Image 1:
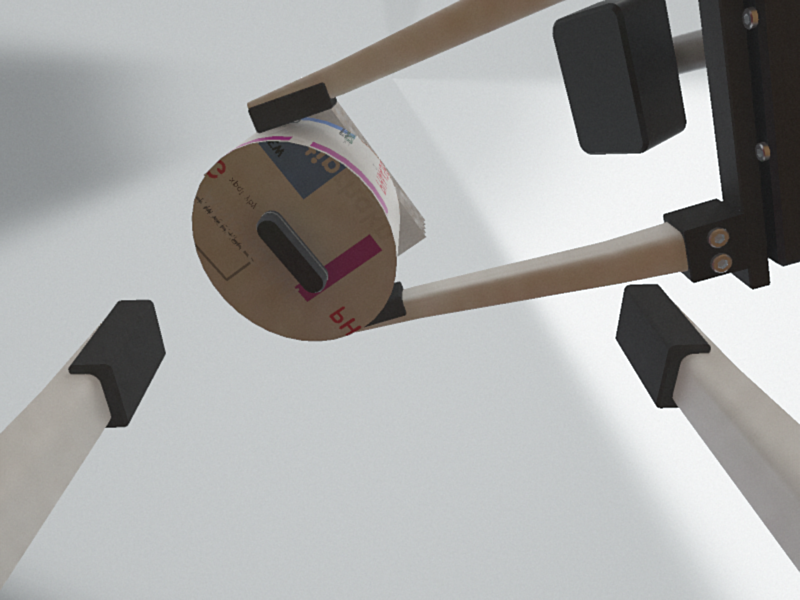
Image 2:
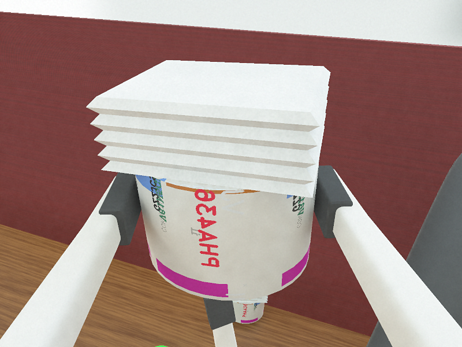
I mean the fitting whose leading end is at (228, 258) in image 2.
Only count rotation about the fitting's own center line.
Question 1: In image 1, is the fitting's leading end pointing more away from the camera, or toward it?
Toward

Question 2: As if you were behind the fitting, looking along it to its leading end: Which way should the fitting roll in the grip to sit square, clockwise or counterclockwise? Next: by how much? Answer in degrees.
Counterclockwise, 18°

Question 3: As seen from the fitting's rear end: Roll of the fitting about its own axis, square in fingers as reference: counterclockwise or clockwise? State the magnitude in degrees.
Clockwise, 18°
